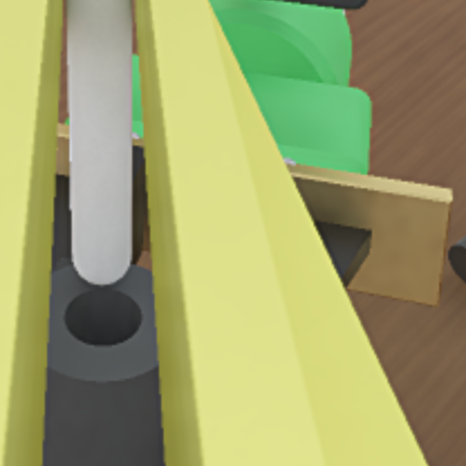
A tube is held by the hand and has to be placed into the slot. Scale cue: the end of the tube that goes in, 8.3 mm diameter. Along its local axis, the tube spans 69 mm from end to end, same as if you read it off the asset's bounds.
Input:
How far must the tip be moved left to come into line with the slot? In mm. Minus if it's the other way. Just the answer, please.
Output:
0
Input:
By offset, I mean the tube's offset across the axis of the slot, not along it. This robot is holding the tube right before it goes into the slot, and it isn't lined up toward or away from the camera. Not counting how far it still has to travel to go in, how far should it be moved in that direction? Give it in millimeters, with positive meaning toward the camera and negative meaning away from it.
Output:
+7 mm
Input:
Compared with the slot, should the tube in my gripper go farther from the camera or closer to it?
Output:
It should go closer to the camera.
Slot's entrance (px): (103, 316)
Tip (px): (102, 276)
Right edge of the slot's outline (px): (141, 316)
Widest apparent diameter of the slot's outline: 78 px
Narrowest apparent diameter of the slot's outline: 57 px
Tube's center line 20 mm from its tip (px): (100, 157)
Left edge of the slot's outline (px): (64, 317)
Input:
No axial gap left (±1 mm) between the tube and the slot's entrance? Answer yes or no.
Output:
Yes
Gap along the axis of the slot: 0 mm
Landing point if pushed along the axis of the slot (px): (102, 277)
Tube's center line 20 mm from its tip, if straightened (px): (100, 157)
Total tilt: 0°
